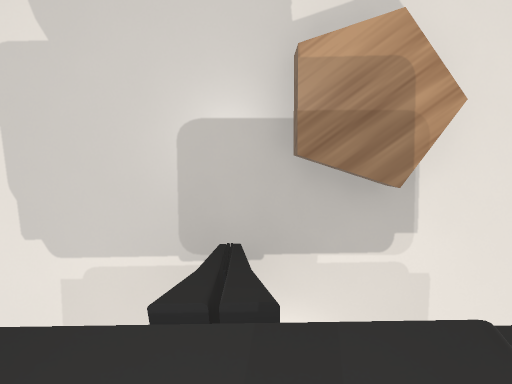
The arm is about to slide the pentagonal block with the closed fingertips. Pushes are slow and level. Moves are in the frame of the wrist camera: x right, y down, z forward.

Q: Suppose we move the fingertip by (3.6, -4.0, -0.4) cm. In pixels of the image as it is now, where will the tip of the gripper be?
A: (347, 129)

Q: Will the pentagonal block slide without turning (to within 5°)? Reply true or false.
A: true

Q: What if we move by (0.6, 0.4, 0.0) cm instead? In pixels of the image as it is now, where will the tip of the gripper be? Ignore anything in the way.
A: (249, 270)
